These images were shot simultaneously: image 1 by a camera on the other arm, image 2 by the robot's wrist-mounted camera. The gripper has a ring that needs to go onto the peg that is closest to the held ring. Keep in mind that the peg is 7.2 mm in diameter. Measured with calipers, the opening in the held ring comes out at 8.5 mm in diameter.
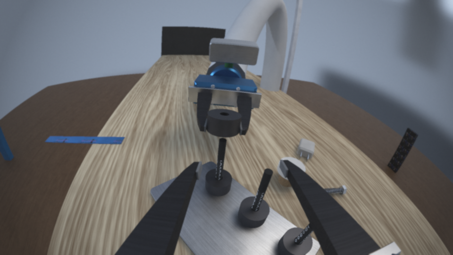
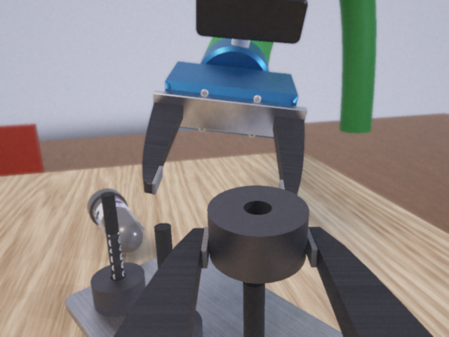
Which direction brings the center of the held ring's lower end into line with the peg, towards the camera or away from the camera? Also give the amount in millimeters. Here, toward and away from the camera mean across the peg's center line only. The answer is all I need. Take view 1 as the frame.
0.0 mm

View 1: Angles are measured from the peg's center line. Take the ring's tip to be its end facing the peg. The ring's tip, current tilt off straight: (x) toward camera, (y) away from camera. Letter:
x

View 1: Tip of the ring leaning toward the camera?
Yes

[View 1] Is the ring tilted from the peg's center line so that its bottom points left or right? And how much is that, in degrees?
0.3° right

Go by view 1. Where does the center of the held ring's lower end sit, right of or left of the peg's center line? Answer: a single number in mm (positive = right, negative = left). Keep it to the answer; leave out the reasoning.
-1.0

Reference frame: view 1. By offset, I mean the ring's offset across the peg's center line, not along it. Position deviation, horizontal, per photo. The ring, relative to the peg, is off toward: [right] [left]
Left

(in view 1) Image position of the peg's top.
(222, 140)

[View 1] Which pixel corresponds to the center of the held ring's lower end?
(222, 130)

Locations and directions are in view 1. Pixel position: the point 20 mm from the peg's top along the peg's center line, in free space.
(224, 121)

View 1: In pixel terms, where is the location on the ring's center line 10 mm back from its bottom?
(223, 119)

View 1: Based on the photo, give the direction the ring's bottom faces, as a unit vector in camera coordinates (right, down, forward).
[-0.10, 0.90, 0.41]

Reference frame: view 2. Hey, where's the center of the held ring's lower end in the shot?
(257, 251)

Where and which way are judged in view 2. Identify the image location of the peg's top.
(254, 280)

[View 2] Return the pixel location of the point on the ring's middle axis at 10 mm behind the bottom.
(257, 223)

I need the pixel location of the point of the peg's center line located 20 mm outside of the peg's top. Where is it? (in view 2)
(253, 224)

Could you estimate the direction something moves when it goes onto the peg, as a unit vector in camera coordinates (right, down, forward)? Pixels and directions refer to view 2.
[0.02, 0.96, 0.29]

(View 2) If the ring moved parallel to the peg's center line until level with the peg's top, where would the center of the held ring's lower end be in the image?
(257, 280)

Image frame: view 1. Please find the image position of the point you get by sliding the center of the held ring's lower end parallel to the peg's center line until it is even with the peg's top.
(221, 139)
